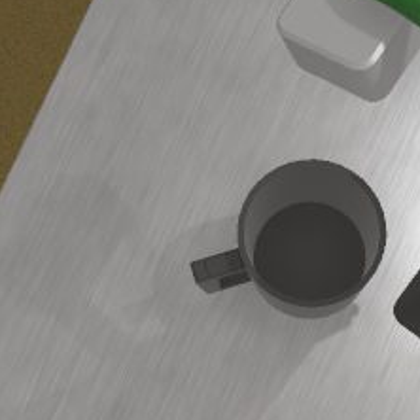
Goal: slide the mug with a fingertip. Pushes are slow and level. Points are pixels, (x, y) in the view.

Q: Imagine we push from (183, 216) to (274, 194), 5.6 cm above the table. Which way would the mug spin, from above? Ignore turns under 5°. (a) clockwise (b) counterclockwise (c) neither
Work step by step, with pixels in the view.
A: In the view, it goes mostly right.
The center of mass is at (300, 251). Projected to the push's height, it's at (300, 246).
The push's line passes above the center of mass.
Pushing right, above the center of mass, turns it clockwise.
Answer: a
